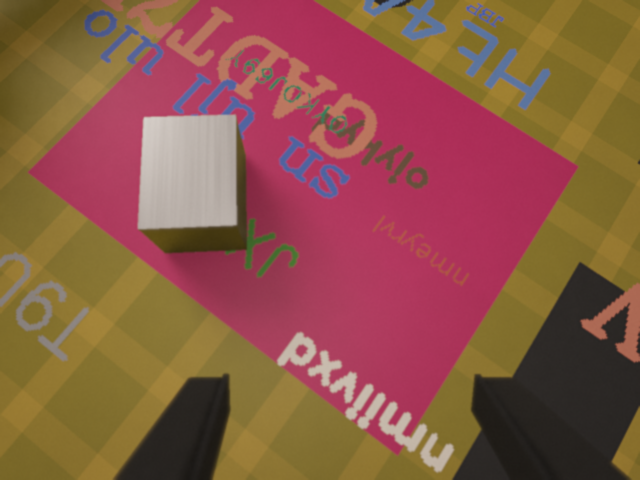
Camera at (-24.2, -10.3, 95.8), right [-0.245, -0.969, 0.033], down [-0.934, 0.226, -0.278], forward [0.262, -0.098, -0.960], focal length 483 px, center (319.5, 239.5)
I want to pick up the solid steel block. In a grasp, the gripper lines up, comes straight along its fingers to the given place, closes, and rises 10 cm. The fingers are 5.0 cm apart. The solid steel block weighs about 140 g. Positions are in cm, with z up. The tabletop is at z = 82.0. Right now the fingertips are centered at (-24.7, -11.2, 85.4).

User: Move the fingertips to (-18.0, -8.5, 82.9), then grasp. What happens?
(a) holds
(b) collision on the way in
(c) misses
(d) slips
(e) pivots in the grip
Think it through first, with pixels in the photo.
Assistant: Open fingertips: (102, 177) and (278, 179)
Their height above the table: 0.9 cm
Way in: clear.
The fingers overlap it by 1.9 cm from their tips.
Width at the pads: 2.3 cm
Once gripped, the pads press on it head-on.
Weight: about 140 g
Center of mass: (198, 187)
The pads can hold that.
Answer: a

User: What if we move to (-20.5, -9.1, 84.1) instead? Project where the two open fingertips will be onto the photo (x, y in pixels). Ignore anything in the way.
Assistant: (119, 242) and (321, 244)
